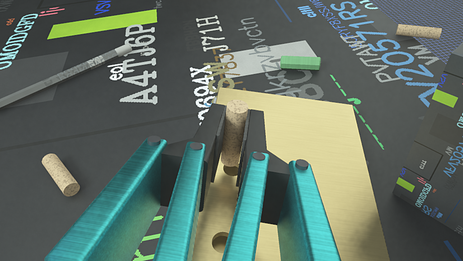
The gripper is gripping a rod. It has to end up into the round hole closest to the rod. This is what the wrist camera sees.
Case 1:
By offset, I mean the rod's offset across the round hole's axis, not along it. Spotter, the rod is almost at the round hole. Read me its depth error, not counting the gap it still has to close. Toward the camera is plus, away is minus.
+1.1 mm

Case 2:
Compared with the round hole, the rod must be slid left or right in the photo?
Right

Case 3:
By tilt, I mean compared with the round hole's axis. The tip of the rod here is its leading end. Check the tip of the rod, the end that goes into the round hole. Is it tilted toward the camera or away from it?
Toward the camera
